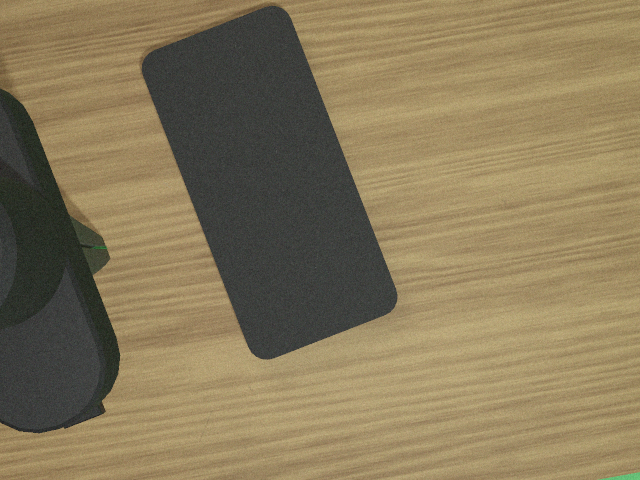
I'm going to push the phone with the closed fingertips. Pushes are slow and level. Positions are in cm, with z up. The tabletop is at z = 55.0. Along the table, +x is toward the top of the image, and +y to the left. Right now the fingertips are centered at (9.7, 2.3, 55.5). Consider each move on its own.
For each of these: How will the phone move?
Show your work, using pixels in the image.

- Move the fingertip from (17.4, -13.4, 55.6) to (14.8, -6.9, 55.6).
Center of mass: (270, 183)
Path: (422, 92) to (289, 144)
Looking along the push, its line passes 1.4 cm right of the center of mass.
Pushing on the right turns it counterclockwise.
Answer: It slides, and turns counterclockwise by about 10° (seen from above).

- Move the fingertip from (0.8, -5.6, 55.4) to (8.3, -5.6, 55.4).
Center of mass: (270, 183)
Path: (263, 430) to (264, 276)
Looking along the push, its line passes 0.3 cm left of the center of mass.
That leaves almost no lever to turn it.
Answer: It slides along with almost no turn.
